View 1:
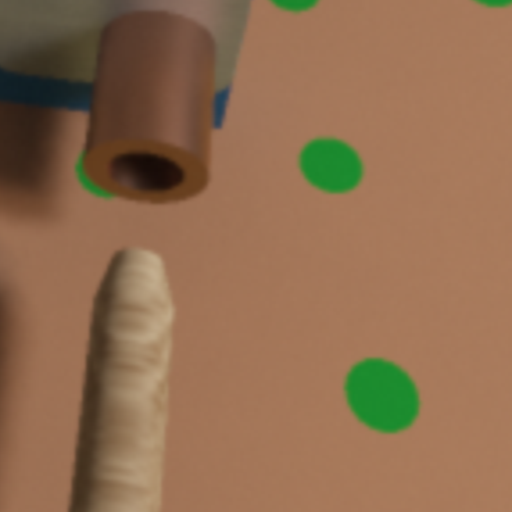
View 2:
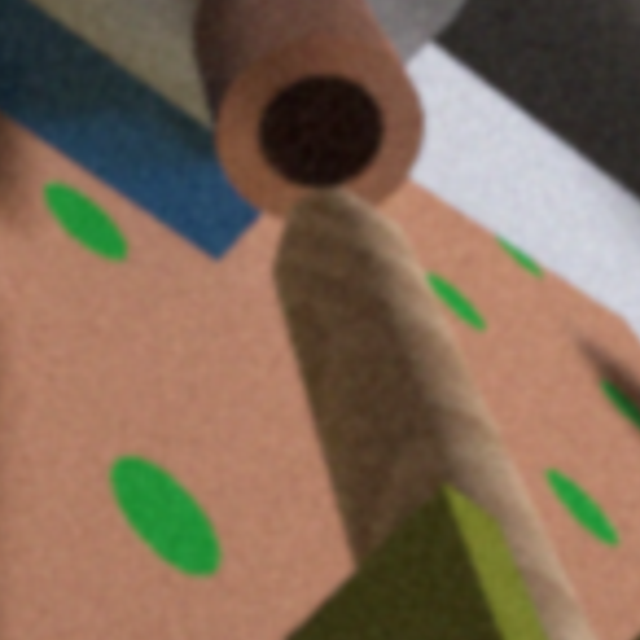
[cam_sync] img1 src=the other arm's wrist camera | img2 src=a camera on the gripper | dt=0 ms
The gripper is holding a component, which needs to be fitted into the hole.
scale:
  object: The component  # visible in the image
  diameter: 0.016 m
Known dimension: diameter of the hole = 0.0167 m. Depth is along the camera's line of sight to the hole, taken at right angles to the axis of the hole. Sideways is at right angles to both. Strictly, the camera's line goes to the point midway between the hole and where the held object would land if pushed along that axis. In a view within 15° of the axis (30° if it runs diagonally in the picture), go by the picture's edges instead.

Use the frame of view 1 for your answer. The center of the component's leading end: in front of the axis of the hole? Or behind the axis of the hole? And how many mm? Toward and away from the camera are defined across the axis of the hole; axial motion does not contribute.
Behind, 4.2 mm

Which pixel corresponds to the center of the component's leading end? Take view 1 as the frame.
x=137, y=260

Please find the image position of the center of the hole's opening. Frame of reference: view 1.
x=145, y=172

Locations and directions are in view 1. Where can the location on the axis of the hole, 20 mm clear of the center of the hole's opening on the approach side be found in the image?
x=136, y=260

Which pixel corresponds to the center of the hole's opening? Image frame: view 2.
x=320, y=132

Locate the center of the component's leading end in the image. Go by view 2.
x=326, y=226

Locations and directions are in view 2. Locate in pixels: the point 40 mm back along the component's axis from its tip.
x=409, y=445

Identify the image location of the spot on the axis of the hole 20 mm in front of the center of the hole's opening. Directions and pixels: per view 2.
x=352, y=208

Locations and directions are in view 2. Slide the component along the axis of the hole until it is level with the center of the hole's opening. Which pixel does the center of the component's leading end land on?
x=301, y=156

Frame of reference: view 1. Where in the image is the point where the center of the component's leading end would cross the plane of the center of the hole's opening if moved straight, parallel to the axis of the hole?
x=144, y=182
